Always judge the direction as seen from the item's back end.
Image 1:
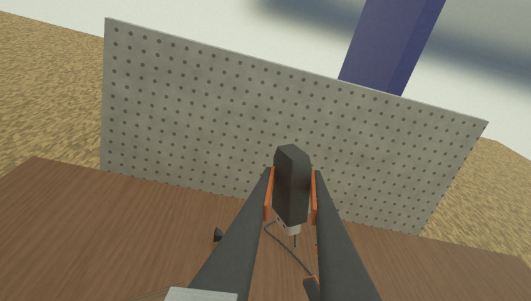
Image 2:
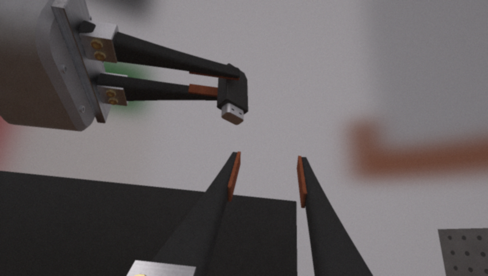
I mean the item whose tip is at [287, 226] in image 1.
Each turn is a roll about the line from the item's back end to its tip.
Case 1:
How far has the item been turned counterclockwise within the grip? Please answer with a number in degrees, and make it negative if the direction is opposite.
31
